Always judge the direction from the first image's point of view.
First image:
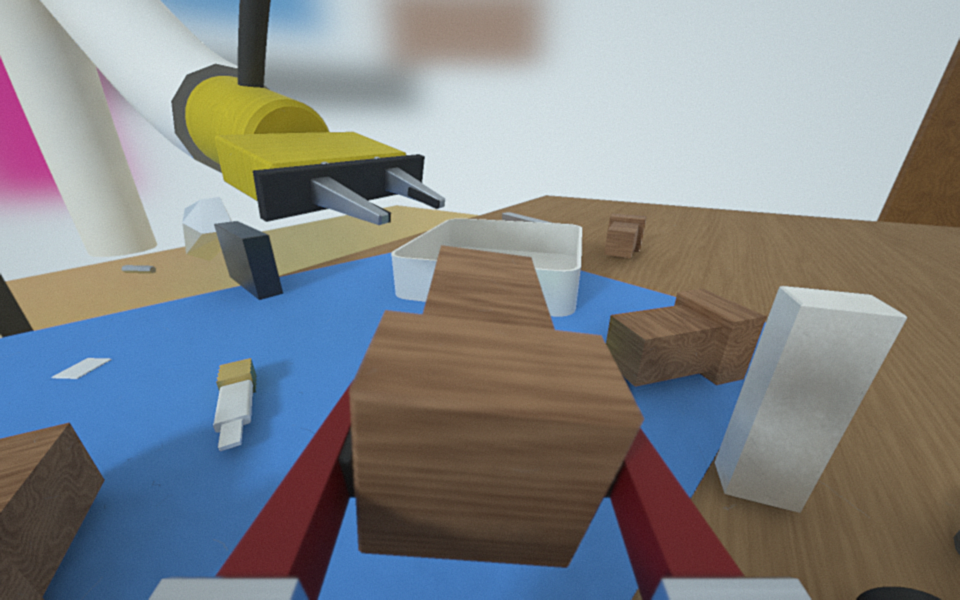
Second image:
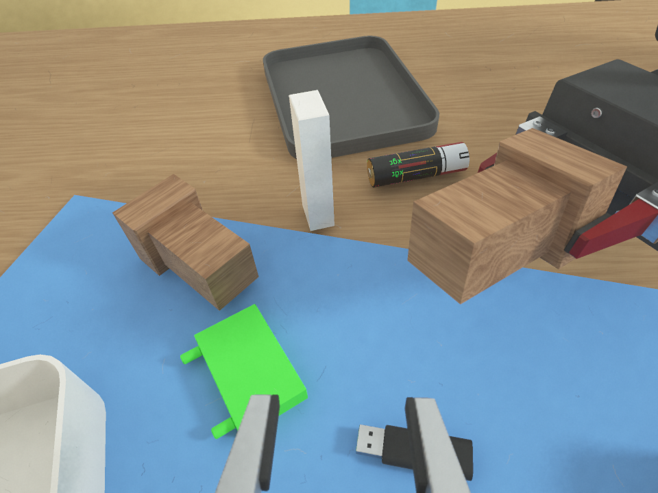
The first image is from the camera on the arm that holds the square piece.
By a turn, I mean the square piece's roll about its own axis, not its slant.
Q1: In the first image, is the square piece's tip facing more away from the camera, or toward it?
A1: away
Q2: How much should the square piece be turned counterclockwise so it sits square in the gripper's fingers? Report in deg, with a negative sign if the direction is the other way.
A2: 7.9
